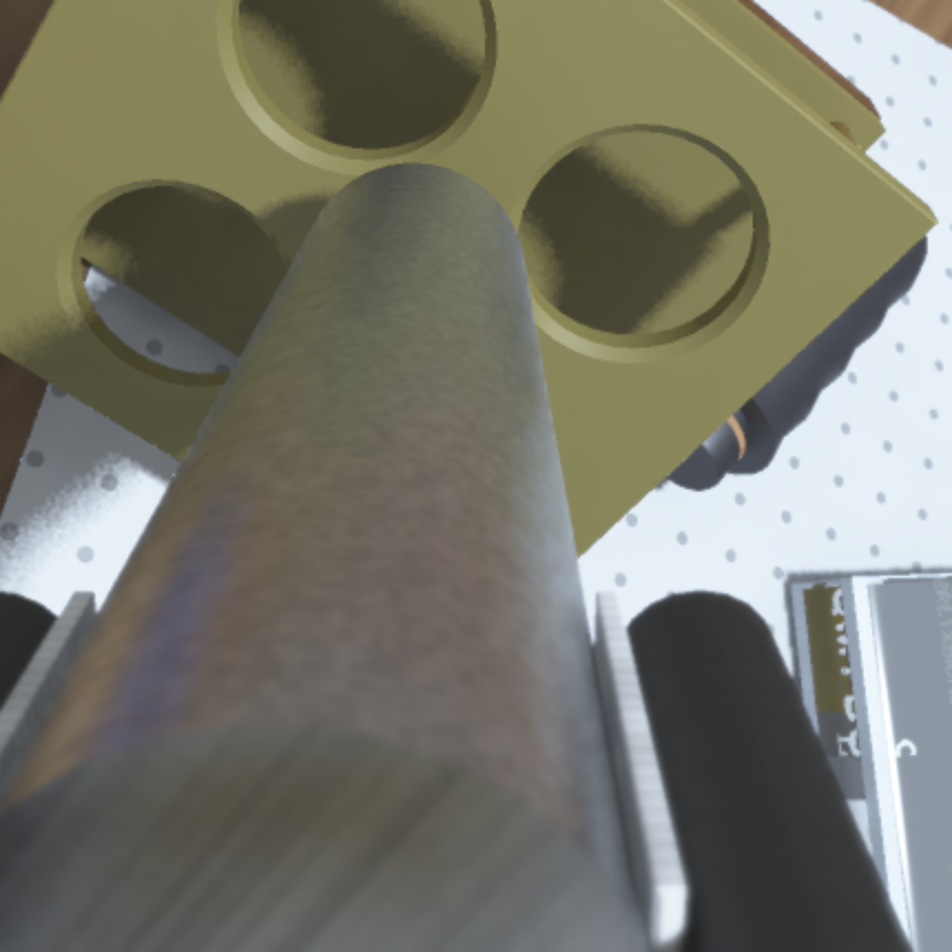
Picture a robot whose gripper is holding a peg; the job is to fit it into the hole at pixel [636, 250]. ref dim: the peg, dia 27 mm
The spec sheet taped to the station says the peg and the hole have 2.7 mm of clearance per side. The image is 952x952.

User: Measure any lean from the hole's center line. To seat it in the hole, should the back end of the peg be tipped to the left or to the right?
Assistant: left
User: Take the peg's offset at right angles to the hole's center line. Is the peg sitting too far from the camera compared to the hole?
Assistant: No
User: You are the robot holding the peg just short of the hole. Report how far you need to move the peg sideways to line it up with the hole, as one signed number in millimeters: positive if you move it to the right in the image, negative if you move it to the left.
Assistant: +28.1 mm
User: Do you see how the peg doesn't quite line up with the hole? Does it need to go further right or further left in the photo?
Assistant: It needs to go further right.
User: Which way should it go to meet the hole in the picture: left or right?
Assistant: Right
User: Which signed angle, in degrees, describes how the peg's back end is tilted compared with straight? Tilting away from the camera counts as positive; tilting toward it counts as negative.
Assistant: -13°
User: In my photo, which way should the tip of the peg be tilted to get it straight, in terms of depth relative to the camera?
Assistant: Toward the camera
